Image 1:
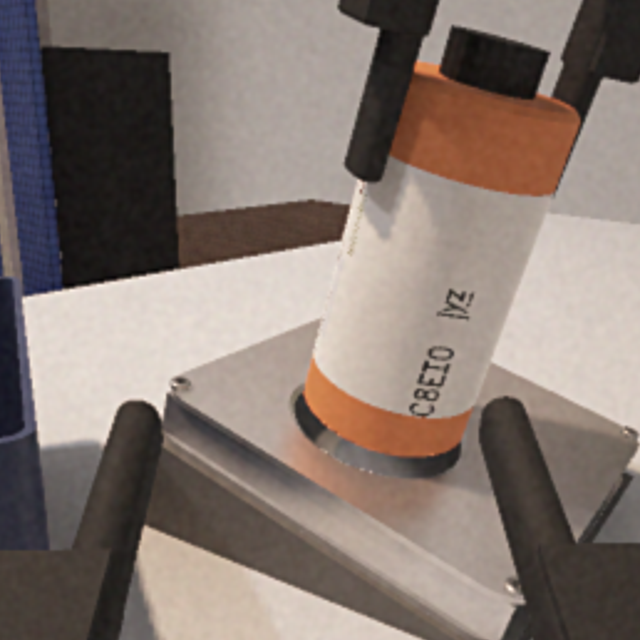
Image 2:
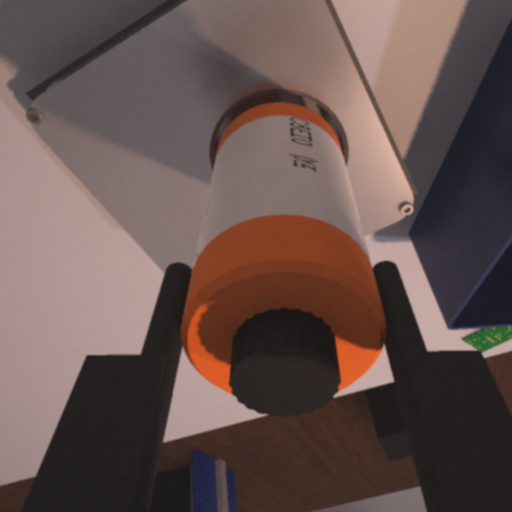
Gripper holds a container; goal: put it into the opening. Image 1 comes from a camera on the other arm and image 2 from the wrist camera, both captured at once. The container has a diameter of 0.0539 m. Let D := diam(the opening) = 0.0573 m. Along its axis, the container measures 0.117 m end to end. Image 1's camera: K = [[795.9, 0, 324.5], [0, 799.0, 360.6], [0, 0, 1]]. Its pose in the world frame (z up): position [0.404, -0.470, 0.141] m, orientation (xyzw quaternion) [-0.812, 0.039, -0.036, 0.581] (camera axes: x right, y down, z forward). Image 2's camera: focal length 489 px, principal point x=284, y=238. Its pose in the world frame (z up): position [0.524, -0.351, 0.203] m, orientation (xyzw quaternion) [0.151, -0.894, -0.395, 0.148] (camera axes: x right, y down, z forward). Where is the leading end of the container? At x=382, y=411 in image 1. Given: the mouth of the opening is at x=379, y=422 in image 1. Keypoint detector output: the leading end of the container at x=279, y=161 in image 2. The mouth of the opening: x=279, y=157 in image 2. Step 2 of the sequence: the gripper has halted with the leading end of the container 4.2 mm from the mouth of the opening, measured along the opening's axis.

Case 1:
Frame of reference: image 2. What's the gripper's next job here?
It's lined up and straight, so guide it straight in.
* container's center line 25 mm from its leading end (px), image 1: x=403, y=345
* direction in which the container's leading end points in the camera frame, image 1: [-0.23, 0.86, 0.45]
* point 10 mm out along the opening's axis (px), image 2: x=279, y=167
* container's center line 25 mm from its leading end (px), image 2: x=280, y=190
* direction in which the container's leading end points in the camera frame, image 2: [-0.02, -0.59, 0.81]
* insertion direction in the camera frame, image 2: [-0.02, -0.59, 0.81]
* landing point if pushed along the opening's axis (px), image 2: x=279, y=156
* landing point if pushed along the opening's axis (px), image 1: x=379, y=422
